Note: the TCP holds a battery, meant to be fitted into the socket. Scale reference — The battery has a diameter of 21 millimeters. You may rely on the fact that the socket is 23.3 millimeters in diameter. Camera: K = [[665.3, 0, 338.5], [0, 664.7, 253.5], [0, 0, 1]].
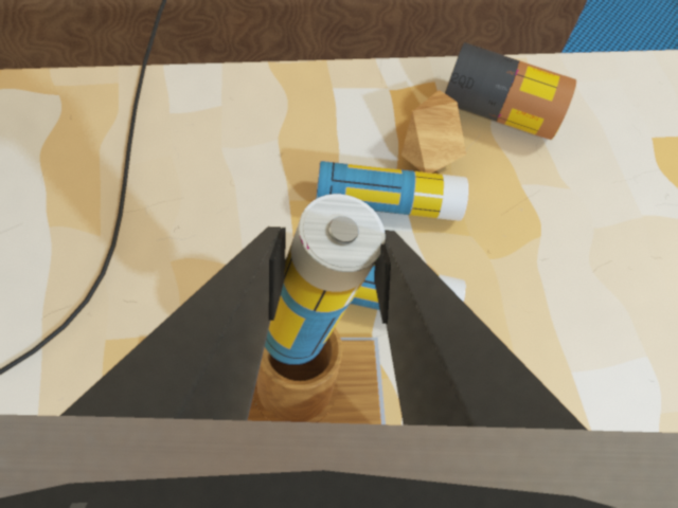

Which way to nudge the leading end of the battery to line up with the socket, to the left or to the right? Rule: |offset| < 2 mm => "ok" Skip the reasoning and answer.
Right
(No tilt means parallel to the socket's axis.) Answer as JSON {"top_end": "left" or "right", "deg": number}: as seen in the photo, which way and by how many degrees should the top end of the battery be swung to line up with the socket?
{"top_end": "left", "deg": 8}
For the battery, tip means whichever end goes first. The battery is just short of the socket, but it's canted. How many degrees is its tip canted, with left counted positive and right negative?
+8°
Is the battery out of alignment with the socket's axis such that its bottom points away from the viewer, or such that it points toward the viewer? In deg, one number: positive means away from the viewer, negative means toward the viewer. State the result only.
3
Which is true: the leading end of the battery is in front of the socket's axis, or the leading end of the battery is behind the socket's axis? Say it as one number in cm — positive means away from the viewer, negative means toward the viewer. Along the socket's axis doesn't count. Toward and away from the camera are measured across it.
-0.2
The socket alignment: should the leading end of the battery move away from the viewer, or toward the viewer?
Away
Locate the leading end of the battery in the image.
(292, 333)
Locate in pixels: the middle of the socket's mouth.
(299, 347)
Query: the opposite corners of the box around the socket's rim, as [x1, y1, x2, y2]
[266, 317, 332, 378]
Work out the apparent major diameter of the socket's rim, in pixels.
66
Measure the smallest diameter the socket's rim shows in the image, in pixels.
61
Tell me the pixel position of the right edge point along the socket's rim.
(332, 350)
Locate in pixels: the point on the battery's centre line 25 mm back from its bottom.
(307, 304)
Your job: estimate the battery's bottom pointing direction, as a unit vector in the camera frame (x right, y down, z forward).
[-0.23, 0.45, 0.86]
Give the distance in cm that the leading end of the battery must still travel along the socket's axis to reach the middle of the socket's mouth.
1.7 cm
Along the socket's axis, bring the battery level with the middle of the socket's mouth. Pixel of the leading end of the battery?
(290, 353)
